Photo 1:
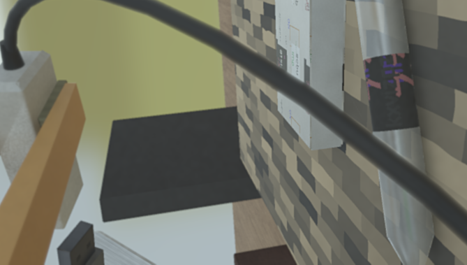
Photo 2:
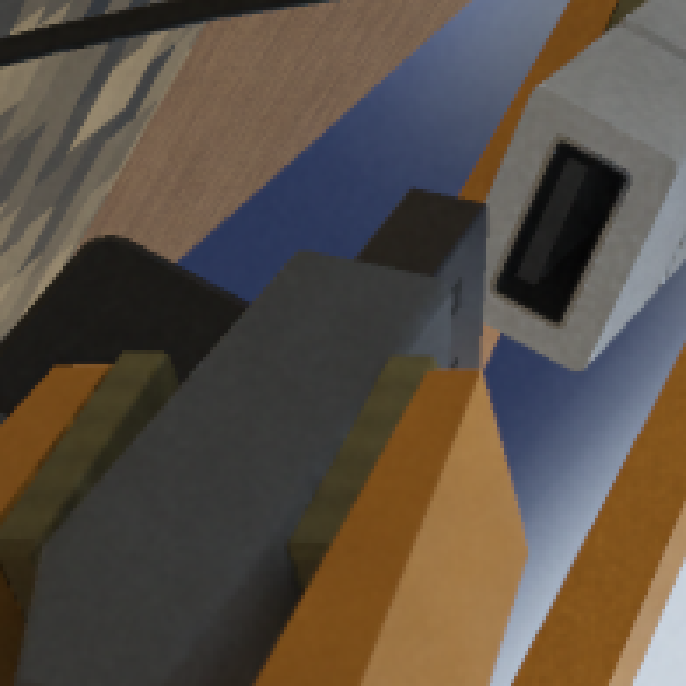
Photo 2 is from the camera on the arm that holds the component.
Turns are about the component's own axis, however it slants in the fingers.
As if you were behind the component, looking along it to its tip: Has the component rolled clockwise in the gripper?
yes

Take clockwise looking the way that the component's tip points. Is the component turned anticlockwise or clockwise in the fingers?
clockwise

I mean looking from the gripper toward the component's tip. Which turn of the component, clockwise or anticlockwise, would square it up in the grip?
anticlockwise

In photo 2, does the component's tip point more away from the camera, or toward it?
away

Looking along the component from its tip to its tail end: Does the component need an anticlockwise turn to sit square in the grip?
no
